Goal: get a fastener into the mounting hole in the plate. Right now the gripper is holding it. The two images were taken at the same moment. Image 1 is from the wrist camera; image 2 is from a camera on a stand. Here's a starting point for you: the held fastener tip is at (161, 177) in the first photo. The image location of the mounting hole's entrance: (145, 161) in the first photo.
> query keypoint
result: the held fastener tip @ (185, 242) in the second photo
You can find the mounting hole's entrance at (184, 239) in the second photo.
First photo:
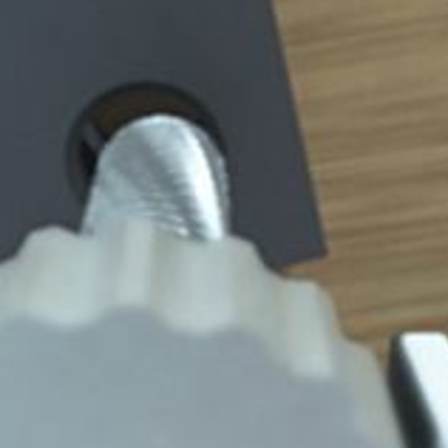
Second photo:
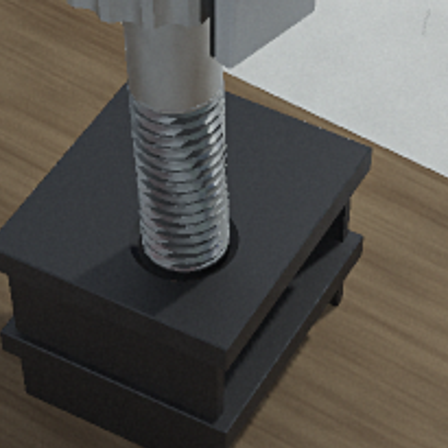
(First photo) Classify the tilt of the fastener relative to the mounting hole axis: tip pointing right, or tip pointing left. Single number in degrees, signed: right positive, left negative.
2
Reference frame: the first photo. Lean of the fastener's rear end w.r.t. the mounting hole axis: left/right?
left
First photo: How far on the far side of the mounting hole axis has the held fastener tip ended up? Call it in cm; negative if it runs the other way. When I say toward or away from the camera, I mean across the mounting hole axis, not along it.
0.17
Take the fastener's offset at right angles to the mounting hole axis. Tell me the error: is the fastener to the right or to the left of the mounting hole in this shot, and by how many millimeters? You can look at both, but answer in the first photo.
To the right, 2.4 millimeters
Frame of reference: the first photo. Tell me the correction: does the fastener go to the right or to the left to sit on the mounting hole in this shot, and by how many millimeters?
To the left, 2.4 millimeters
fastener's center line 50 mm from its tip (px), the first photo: (147, 324)
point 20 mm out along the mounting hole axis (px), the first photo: (145, 208)
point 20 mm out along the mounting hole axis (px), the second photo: (182, 176)
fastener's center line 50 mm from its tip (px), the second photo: (174, 66)
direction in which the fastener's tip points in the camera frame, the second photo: [0.04, 0.58, 0.82]
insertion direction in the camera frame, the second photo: [0.01, 0.55, 0.83]
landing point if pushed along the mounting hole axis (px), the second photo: (186, 249)
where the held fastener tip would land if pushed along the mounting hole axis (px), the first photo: (161, 172)
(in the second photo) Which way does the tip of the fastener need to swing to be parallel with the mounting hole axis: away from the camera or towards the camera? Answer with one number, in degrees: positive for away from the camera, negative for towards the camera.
2
